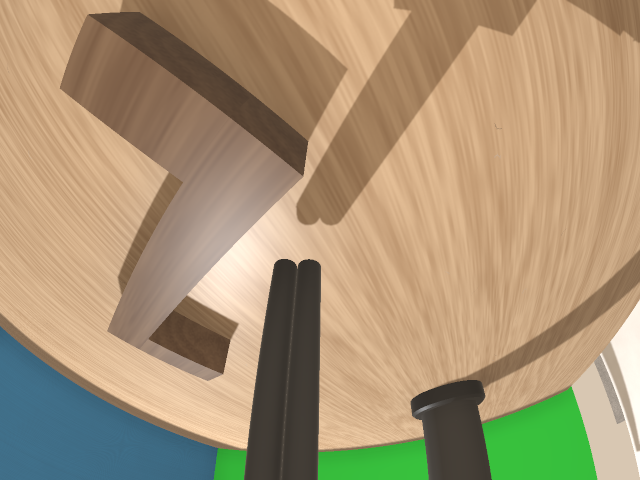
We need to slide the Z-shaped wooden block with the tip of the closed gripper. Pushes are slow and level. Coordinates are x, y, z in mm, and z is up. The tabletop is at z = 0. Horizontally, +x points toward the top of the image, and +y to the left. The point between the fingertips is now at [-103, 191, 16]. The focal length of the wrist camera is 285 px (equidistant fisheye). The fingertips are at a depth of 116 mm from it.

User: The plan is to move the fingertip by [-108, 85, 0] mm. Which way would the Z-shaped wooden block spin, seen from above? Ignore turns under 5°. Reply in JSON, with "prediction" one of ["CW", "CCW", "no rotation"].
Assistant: {"prediction": "CW"}
